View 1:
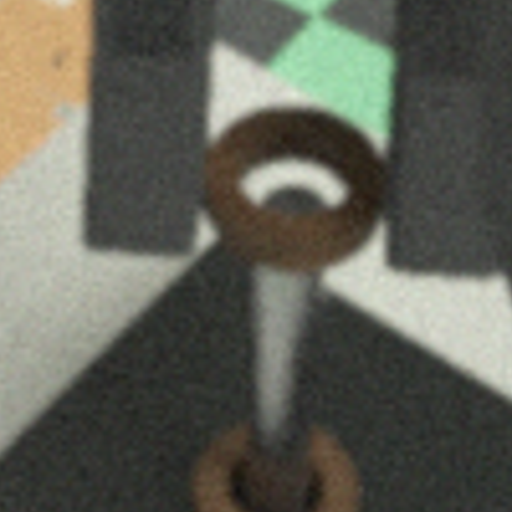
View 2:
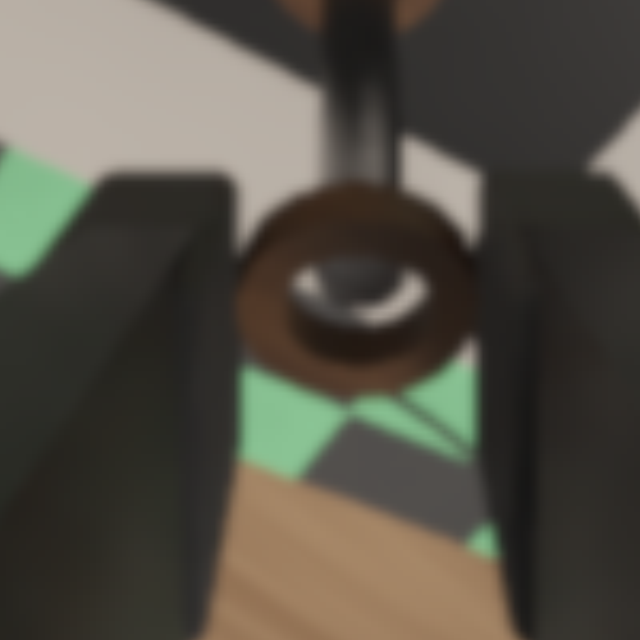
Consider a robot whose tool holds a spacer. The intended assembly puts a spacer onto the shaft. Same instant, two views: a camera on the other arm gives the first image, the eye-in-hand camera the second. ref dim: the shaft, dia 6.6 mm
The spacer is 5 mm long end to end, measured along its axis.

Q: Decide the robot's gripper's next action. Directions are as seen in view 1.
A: It's lined up and straight, so guide it straight on.
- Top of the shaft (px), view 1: (294, 211)
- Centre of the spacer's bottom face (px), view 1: (292, 204)
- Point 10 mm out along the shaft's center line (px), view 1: (299, 138)
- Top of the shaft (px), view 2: (360, 275)
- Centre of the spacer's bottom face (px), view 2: (357, 270)
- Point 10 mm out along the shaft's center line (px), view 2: (361, 374)
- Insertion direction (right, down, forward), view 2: [0.01, -0.64, 0.77]
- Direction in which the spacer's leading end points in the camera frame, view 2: [0.01, -0.65, 0.76]
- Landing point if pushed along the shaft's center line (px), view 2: (357, 268)
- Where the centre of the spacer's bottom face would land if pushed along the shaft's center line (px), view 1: (292, 205)
